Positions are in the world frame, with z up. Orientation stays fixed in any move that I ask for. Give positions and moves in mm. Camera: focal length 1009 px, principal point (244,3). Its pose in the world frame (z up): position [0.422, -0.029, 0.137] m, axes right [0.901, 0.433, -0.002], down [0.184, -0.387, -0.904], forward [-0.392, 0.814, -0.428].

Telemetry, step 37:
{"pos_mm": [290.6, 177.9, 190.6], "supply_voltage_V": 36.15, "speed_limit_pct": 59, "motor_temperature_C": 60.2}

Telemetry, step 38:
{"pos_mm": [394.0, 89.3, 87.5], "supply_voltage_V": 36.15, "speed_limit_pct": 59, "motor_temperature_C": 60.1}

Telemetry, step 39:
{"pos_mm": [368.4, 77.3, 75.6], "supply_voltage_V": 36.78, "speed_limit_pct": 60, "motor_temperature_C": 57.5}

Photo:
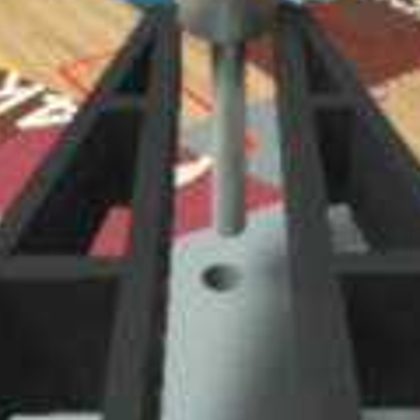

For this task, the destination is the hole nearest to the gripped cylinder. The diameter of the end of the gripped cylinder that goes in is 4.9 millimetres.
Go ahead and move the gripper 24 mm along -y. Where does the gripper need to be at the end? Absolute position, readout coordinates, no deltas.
[368.4, 53.3, 75.6]
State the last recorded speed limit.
60%
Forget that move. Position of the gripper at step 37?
[290.6, 177.9, 190.6]
